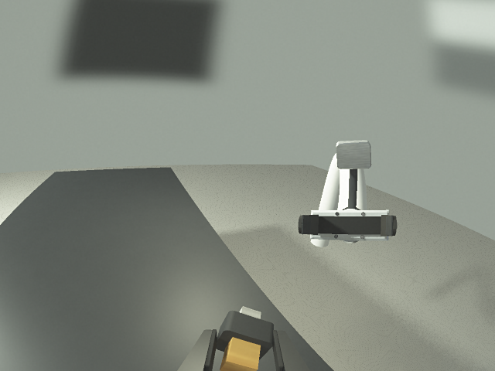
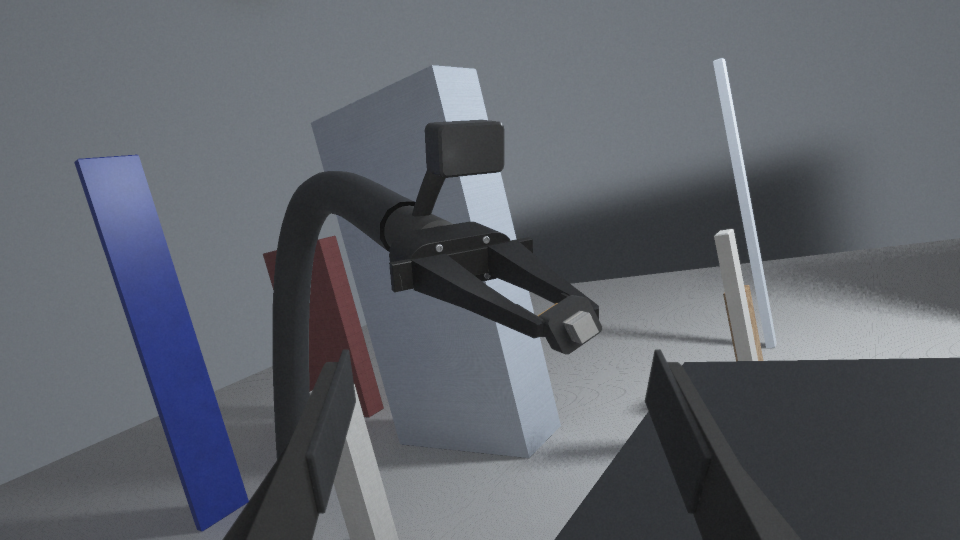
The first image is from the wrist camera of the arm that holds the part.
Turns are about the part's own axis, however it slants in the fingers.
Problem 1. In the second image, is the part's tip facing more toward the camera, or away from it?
toward
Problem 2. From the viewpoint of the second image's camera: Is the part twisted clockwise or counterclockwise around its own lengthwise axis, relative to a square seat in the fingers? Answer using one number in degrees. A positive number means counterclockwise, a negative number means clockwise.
20
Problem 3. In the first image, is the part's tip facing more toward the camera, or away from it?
away
